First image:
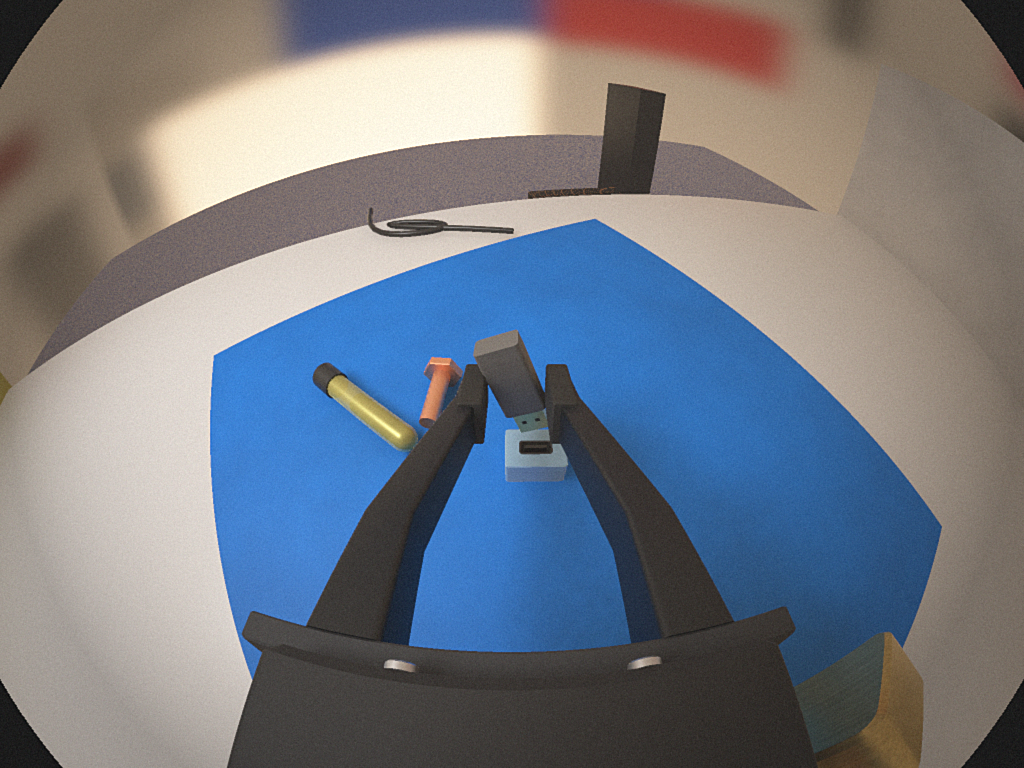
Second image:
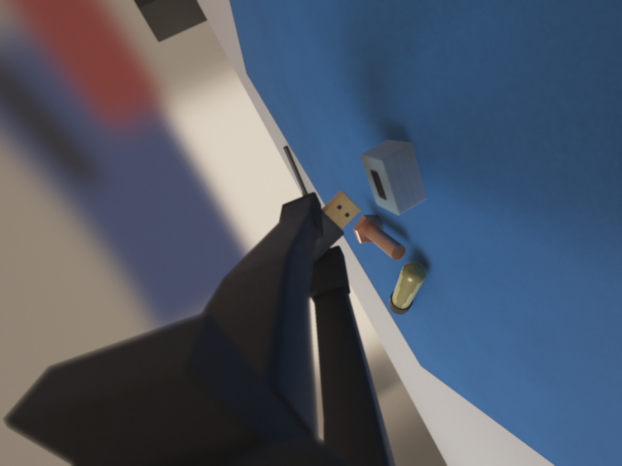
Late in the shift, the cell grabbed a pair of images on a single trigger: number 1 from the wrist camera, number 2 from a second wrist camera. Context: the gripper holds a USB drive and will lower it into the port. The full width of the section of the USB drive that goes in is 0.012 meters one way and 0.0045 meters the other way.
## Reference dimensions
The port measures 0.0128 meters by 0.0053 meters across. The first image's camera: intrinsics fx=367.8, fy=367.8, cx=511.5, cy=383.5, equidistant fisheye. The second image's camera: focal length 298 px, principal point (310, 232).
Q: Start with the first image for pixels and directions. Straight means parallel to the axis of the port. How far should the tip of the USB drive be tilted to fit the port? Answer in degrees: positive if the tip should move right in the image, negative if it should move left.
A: -20.7°

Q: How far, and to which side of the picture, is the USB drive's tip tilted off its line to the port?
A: 20.7° to the right

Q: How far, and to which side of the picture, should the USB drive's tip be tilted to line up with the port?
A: 20.7° to the left

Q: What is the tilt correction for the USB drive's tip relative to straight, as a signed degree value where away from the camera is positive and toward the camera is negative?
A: +5.4°

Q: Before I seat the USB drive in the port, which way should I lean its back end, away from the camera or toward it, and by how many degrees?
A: Toward the camera, by 5.4 degrees.

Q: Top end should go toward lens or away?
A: toward

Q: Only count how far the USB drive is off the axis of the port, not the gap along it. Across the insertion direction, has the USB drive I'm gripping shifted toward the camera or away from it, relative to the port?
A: It has shifted away from the camera.

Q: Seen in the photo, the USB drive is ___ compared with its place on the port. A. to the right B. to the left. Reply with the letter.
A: B

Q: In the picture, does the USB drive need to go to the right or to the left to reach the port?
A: It needs to go to the right.
